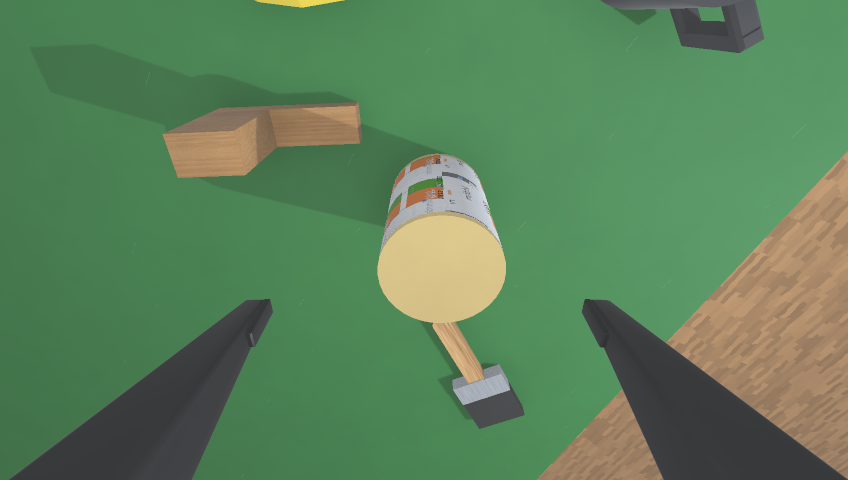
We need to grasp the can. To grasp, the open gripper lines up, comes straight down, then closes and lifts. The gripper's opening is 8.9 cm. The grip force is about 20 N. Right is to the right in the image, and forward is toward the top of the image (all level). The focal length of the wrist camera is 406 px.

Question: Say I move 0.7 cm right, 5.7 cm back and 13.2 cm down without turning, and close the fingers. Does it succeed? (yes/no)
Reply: yes

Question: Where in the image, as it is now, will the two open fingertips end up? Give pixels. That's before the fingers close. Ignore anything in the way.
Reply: [367, 247] and [506, 247]

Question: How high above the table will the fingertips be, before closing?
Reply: 8.1 cm

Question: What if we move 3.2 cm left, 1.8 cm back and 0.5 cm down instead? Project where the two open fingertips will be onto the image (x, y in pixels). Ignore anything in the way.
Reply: [188, 339] and [465, 339]

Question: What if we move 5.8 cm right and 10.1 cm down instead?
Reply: [452, 180] and [629, 179]

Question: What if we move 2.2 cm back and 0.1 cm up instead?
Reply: [283, 365] and [570, 365]

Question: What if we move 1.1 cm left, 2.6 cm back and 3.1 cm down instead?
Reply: [283, 307] and [515, 307]

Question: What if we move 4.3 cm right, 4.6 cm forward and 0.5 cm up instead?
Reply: [421, 153] and [828, 153]

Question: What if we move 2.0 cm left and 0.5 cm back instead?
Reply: [205, 317] and [509, 317]

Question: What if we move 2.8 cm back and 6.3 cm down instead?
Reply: [329, 267] and [524, 267]

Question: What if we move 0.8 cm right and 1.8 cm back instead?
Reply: [310, 351] and [599, 351]
